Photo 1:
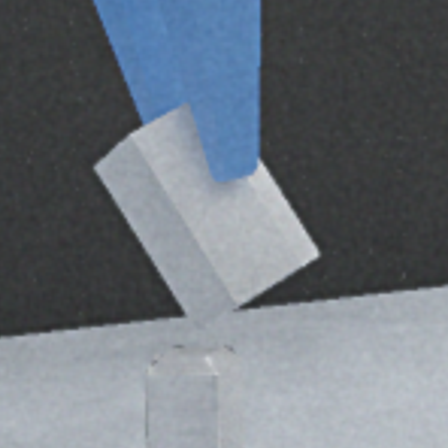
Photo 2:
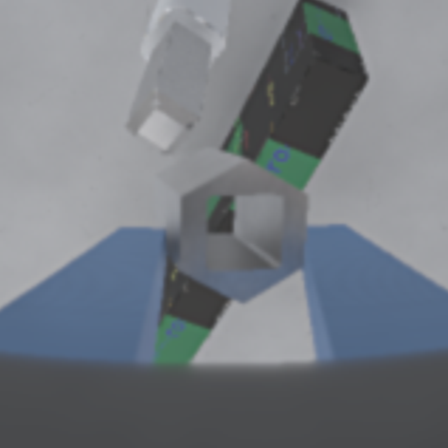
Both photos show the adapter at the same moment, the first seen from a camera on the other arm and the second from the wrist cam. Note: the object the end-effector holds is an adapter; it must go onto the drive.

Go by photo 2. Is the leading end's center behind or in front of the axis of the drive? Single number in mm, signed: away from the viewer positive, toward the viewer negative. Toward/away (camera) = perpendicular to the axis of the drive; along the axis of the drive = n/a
+9.4

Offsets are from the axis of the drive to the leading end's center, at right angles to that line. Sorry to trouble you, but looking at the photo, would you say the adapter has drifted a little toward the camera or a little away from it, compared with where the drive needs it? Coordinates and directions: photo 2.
away

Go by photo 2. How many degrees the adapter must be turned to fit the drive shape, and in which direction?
31.4° clockwise

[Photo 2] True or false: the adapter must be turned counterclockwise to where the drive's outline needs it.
False

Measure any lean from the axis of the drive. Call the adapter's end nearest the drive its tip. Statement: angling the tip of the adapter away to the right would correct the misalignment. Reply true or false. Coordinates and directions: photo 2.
true

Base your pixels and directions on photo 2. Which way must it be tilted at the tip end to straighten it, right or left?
right

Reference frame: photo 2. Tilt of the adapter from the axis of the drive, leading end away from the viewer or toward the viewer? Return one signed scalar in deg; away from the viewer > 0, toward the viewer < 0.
+29.5

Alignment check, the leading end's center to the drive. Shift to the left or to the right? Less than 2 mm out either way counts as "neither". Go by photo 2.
Left

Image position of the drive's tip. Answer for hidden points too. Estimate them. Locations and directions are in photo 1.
(194, 350)

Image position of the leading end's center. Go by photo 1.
(260, 293)

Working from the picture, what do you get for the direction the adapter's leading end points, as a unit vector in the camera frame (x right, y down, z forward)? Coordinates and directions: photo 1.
[0.54, 0.84, -0.03]

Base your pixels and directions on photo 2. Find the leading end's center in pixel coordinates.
(205, 204)

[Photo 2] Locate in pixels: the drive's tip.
(160, 129)

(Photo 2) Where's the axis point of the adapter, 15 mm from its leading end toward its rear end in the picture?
(226, 220)

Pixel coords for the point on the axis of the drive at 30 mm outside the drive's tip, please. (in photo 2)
(130, 246)

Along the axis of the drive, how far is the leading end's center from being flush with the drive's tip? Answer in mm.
5.2 mm

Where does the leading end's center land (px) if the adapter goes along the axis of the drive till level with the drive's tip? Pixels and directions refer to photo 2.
(207, 186)

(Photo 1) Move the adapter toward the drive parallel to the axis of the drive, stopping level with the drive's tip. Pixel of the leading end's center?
(261, 332)
